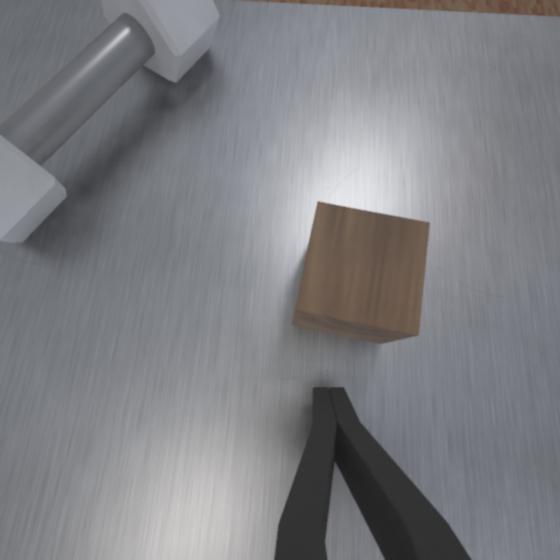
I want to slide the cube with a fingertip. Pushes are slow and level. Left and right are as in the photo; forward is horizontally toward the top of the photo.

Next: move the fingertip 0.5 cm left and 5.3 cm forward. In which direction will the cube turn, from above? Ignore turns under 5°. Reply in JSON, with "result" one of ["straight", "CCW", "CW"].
{"result": "CW"}
